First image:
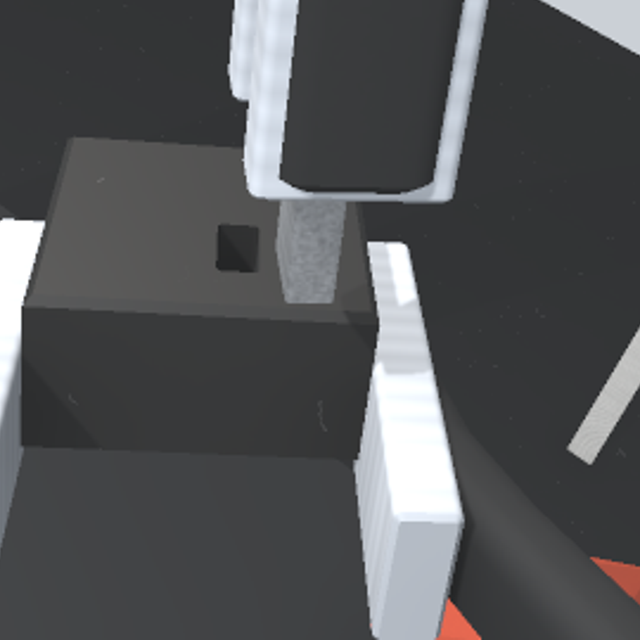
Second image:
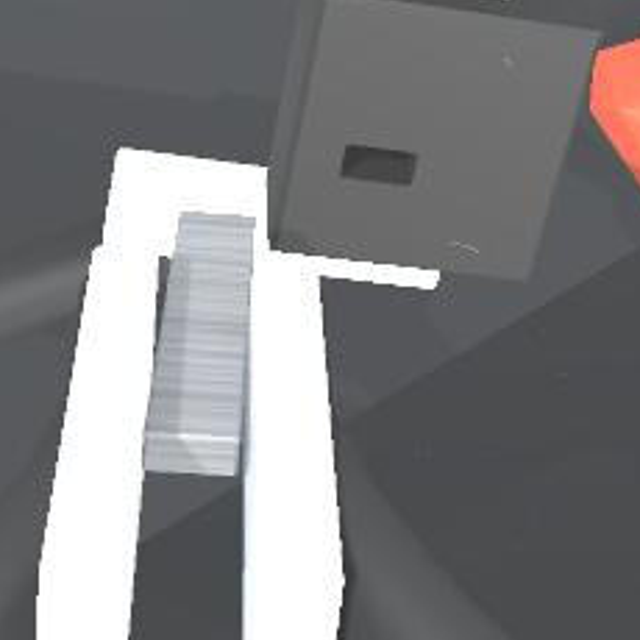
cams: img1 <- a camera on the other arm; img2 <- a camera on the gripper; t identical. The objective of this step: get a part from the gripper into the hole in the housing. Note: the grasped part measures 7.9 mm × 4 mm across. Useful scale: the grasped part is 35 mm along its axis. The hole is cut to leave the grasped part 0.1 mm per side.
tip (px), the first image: (303, 275)
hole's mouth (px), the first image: (238, 247)
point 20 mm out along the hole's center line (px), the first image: (256, 65)
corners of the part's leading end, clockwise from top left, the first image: (275, 247), (320, 247), (333, 306), (285, 306)
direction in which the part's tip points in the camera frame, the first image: [-0.11, 0.88, 0.46]
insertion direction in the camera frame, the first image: [-0.12, 0.90, 0.41]
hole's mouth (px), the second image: (379, 165)
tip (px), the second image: (216, 227)
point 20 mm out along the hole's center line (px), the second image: (396, 268)
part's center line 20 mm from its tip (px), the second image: (203, 344)
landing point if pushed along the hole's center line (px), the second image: (218, 183)
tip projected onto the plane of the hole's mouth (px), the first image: (292, 362)
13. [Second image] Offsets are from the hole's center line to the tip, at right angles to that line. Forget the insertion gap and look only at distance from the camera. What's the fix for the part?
Move it toward the camera.
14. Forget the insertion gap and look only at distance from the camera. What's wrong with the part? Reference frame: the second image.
Too far from the camera.
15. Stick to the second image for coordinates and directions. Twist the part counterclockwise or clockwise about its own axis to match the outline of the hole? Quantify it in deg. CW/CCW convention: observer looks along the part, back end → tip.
5° clockwise
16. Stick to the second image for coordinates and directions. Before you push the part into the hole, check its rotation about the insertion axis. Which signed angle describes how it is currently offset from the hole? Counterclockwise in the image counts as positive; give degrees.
+5°
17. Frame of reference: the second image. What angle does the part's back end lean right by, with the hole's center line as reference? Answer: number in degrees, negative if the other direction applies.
-3
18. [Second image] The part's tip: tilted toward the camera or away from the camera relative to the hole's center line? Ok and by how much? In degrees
1° away
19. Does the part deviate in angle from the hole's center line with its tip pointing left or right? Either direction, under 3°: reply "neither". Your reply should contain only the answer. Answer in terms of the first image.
neither
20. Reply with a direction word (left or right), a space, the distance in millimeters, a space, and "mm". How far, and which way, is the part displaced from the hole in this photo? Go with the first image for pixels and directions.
right 6.1 mm
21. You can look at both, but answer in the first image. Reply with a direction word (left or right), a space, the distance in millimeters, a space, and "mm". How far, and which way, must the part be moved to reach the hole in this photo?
left 6.1 mm
